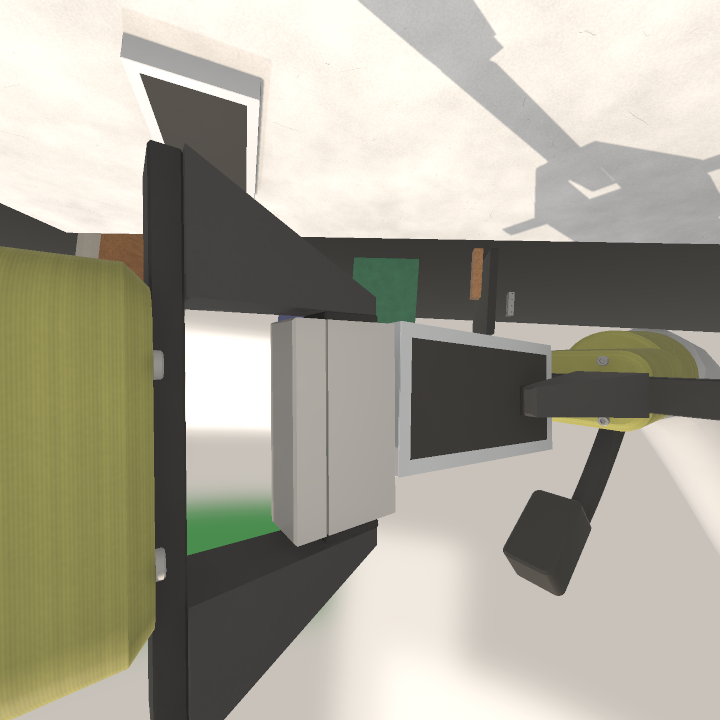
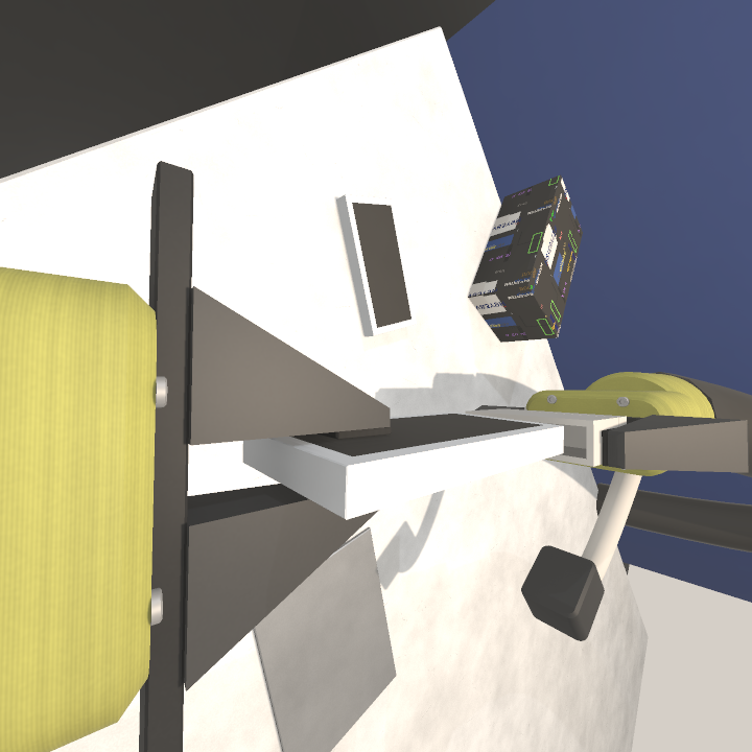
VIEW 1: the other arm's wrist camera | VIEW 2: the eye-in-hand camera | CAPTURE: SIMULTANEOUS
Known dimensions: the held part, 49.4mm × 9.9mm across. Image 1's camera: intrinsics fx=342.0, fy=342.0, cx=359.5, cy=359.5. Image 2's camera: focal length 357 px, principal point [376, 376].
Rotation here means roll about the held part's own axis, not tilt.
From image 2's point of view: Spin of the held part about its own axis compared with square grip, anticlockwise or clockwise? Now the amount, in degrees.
Clockwise, 3°
